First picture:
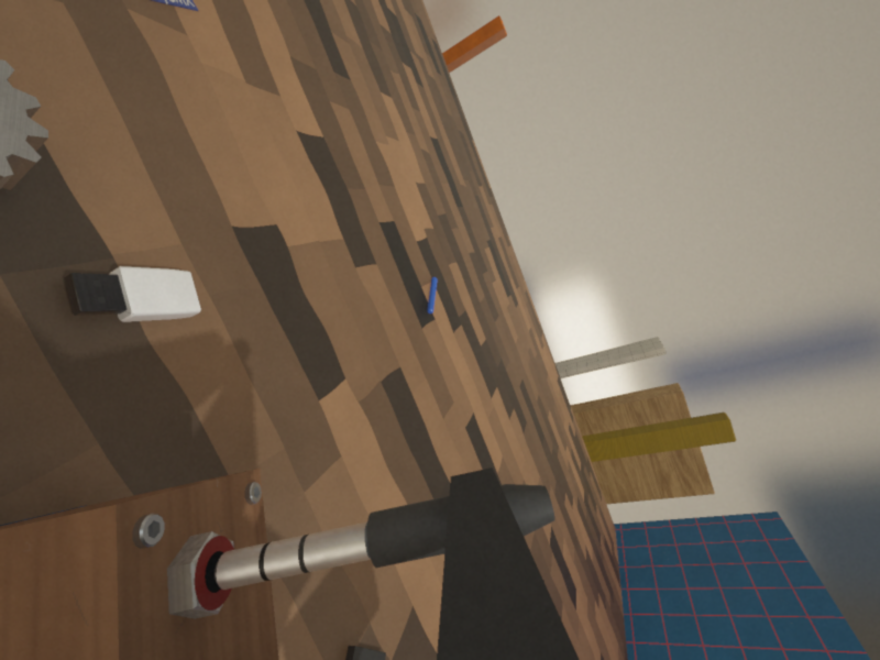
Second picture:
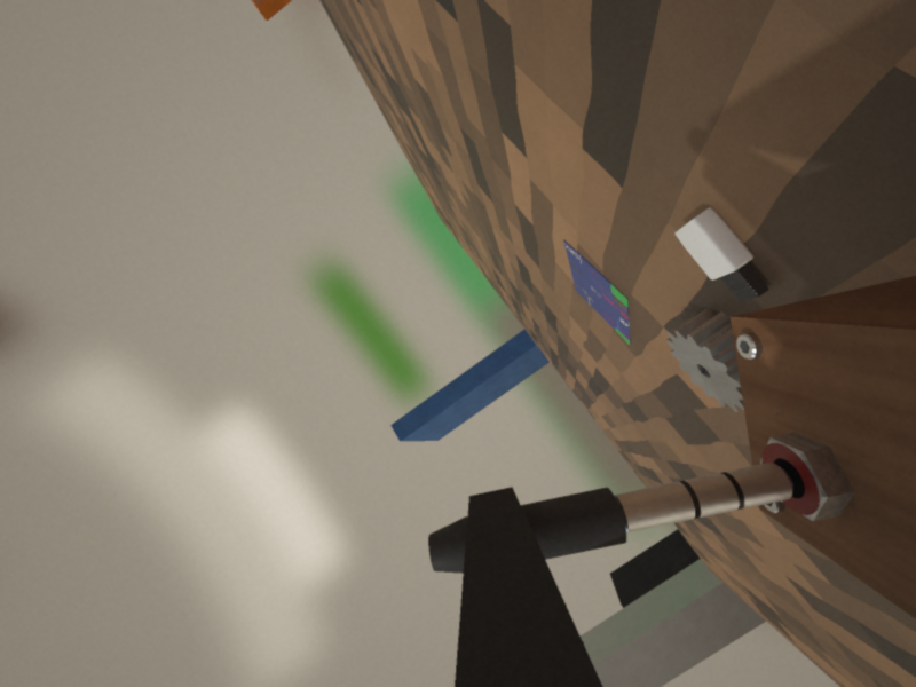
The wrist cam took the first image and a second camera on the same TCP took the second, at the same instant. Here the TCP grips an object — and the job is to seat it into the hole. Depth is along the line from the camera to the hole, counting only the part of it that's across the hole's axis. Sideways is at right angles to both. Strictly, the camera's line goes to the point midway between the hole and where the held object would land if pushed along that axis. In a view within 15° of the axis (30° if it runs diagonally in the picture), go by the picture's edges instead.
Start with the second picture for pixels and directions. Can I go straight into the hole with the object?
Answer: Yes. It's lined up and straight, so guide it straight in.
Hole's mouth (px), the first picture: (216, 571)
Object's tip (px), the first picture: (222, 570)
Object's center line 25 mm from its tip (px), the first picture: (348, 544)
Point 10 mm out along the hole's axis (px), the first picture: (267, 560)
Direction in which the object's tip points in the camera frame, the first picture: [-0.98, 0.22, 0.03]
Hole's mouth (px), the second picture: (788, 478)
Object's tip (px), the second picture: (782, 479)
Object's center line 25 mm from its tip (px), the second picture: (642, 508)
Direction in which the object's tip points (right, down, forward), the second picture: [0.98, -0.22, -0.03]
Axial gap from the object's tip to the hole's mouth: 1.1 mm
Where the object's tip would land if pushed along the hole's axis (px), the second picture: (788, 478)
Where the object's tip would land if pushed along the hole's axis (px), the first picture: (216, 572)
